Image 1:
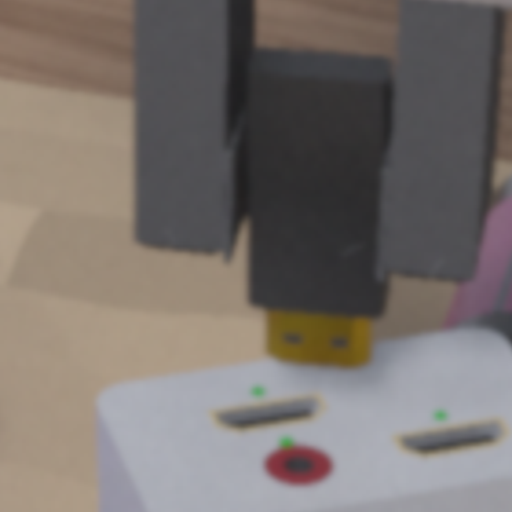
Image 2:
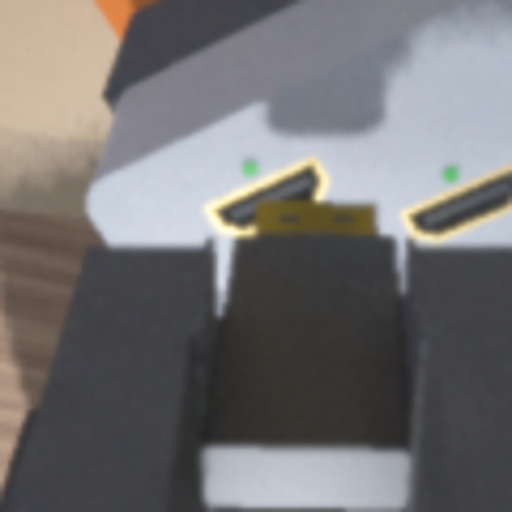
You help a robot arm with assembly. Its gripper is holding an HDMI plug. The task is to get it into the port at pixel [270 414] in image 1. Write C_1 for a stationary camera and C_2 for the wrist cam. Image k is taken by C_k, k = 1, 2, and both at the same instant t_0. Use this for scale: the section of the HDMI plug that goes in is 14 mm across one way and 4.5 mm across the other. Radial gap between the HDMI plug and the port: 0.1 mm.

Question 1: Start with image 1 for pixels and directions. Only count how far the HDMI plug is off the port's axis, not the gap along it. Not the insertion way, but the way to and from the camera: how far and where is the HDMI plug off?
1.7 mm too far from the camera

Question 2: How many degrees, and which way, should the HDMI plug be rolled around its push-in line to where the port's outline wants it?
27° counterclockwise.

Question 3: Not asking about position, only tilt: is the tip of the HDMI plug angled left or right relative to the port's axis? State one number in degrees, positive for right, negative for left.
2

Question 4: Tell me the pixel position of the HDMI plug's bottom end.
[318, 358]

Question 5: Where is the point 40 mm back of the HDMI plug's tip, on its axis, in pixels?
[320, 90]

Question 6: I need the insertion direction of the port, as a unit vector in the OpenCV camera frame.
[-0.04, 0.81, 0.58]

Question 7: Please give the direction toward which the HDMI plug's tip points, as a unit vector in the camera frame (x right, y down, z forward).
[-0.01, 0.82, 0.58]

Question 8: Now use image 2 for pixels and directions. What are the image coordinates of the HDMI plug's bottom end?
[317, 216]

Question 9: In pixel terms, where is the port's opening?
[270, 201]

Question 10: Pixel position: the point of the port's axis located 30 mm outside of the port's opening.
[261, 347]

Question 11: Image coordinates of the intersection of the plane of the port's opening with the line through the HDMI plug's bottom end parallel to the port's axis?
[317, 183]

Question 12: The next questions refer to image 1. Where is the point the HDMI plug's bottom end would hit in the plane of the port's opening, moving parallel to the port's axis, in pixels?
[316, 408]
